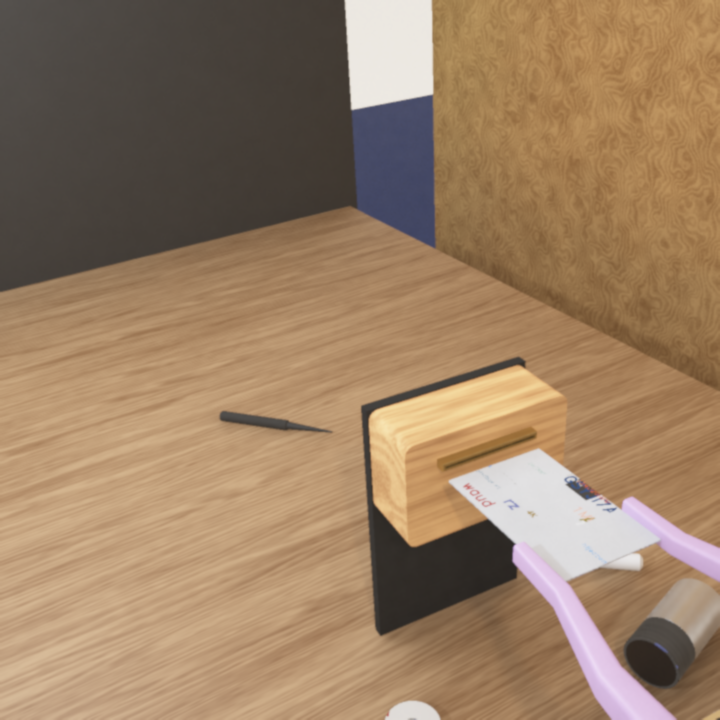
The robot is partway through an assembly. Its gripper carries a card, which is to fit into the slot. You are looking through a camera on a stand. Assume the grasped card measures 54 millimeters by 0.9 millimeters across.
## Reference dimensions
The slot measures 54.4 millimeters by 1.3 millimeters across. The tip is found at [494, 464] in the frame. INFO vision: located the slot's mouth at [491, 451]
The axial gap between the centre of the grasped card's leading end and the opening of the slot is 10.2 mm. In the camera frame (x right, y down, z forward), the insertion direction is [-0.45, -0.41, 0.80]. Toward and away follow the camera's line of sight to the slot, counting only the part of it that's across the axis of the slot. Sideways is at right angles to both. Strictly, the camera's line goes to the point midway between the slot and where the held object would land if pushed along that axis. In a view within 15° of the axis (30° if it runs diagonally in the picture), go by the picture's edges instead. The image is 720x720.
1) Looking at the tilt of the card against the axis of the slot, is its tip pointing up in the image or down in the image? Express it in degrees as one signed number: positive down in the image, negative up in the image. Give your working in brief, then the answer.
Tip at [494, 464]
50 mm back along its center line: [557, 516]
If it were straight, that would be at [557, 520]
The difference has a component of 2.8 px up in the image
At about 2.2 px/mm, that's 2.8 / 2.2 = 1.3 mm
Its back end leans asin(1.3 / 50) = 1° that way, so its tip points down in the image
=> 1

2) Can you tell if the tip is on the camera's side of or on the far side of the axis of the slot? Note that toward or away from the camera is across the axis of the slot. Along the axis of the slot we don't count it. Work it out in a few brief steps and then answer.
Tip at [494, 464], slot at [491, 451]
Gap along the axis ≈ 10.2 mm
Pushed straight in, it lands at [483, 454]
Its miss has a component of 4.1 px towards the camera
Scale that way ≈ 1.35 px/mm
Offset = 4.1 / 1.35 = 3.0 mm
=> Camera's side
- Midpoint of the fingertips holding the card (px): [574, 528]
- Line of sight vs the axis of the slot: 48°
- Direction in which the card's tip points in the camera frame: [-0.45, -0.38, 0.81]
